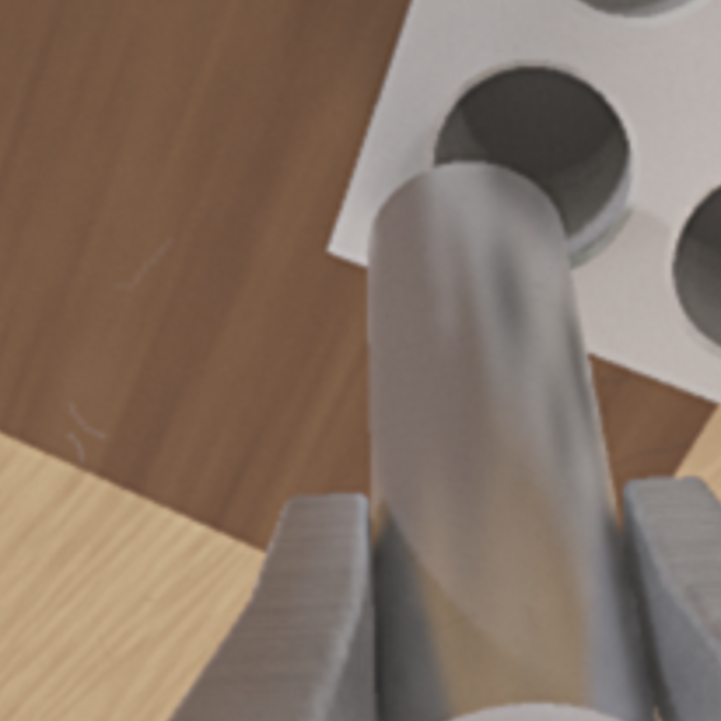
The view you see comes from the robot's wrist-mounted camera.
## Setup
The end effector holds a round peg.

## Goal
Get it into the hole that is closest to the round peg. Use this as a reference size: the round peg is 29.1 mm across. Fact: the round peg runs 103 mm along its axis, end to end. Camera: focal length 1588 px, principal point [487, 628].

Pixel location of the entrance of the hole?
[532, 171]
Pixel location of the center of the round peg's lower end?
[466, 253]
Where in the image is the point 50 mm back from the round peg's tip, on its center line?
[489, 469]
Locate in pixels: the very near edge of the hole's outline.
[550, 69]
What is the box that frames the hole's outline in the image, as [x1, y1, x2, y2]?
[432, 68, 632, 269]
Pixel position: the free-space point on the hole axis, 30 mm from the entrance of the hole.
[524, 236]
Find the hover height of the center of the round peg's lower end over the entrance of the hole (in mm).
8 mm
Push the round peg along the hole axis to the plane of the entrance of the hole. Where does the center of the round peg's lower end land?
[470, 236]
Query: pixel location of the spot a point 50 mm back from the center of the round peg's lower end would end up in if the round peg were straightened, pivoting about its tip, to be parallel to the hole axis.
[437, 390]
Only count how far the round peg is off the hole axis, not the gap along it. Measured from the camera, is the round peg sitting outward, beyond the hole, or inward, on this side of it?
Outward
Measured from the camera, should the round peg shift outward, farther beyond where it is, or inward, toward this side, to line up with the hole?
Inward
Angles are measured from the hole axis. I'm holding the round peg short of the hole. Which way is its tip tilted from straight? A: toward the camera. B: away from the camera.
A
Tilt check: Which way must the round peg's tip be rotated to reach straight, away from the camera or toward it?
The tip must be rotated 12° away from the camera.
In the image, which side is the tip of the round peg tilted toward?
Left
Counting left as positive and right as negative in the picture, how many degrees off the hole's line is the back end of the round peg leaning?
-9°
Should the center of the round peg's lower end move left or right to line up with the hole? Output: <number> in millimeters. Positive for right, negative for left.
+7
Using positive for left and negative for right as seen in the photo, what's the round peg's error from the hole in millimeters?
+7 mm
